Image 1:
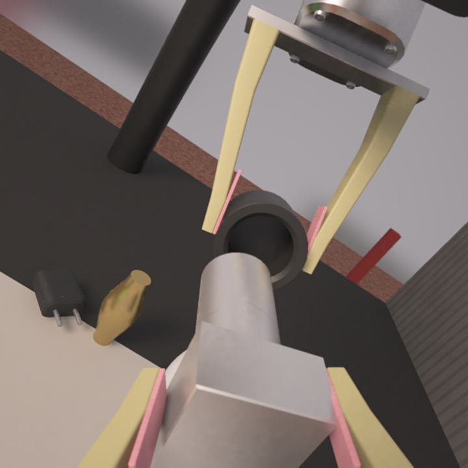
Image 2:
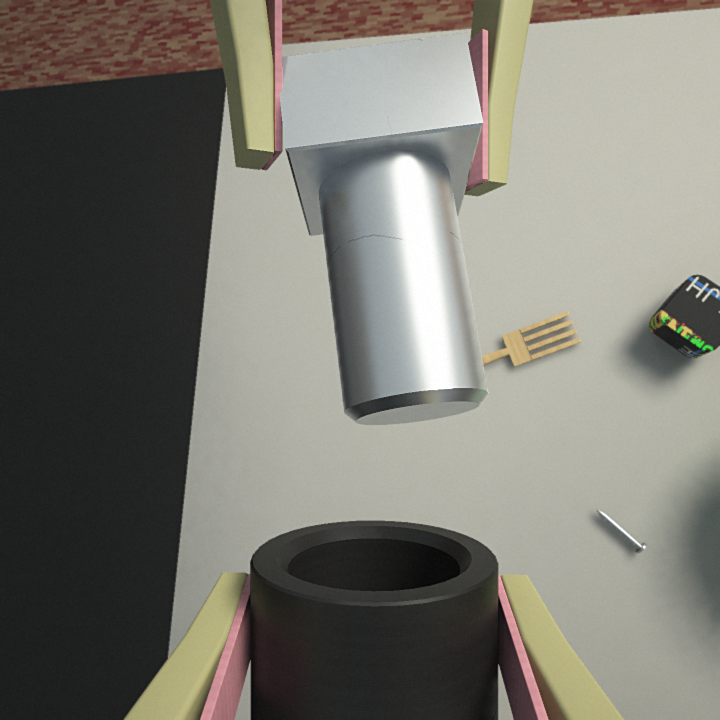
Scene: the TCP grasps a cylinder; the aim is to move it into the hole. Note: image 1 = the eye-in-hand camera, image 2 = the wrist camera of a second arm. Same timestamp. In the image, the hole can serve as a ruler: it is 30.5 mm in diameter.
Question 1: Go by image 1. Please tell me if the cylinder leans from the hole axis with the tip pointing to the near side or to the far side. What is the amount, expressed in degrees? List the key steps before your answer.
If it were straight, the cylinder would be seen about 22° from end-on
It's seen about 38° from end-on
Its rear end leans 38 - 22 = 16° to the far side, so its tip points to the near side
Answer: near side, 16°
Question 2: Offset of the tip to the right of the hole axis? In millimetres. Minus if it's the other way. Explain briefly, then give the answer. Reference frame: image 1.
Tip at [236, 278], hole at [260, 249]
Gap along the axis ≈ 24.0 mm
Pushed straight in, it lands at [236, 259]
Its miss has a component of 24.9 px left
Scale that way ≈ 2.18 px/mm
Offset = 24.9 / 2.18 = 11.4 mm
Answer: -11.4
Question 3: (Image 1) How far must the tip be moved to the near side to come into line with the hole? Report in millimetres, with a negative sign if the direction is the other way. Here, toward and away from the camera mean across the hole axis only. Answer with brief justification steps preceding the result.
Image 1: tip at [236, 278], hole at [260, 249]
Image 2: tip at [417, 414], hole at [373, 553]
Let g be the gap along the axis, d the offset away from image 1's camera, and s the offset to the right in image 1
s ≈ -11.4 mm
In image 1 it looks 10.1 mm out along the axis: 0.31 g + 0.95 d + 0.1 s = 10.1
In image 2 it looks 25.5 mm out along the axis: 0.95 g + 0.28 d - 0.14 s = 25.5
Solving: g = 24.0 mm, d = 4.0 mm
Answer: 4.0
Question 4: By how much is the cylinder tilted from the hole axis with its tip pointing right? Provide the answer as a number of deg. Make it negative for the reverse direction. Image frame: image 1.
0
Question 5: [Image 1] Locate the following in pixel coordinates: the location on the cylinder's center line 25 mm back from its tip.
[236, 323]
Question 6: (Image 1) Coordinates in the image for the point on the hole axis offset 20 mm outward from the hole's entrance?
[263, 264]
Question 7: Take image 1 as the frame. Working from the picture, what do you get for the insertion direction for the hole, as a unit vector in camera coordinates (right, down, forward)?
[0.02, -0.27, 0.96]
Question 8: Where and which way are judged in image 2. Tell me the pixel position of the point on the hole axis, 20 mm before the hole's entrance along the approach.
[373, 441]
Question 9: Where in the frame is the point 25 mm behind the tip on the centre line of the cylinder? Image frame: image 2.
[399, 292]
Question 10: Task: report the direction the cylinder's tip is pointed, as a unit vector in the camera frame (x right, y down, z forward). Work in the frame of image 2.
[0.12, 0.96, -0.23]
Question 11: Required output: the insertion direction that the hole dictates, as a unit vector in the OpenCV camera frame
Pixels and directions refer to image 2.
[0.00, 1.00, 0.01]
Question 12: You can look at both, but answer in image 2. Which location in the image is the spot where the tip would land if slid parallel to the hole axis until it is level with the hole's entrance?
[417, 538]
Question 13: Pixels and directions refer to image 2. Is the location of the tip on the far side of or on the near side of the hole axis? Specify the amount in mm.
far side, 9.1 mm
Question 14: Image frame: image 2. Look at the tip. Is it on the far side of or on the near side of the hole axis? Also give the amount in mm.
far side, 9.1 mm
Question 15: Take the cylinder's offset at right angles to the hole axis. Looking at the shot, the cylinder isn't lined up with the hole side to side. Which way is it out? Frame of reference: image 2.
Right
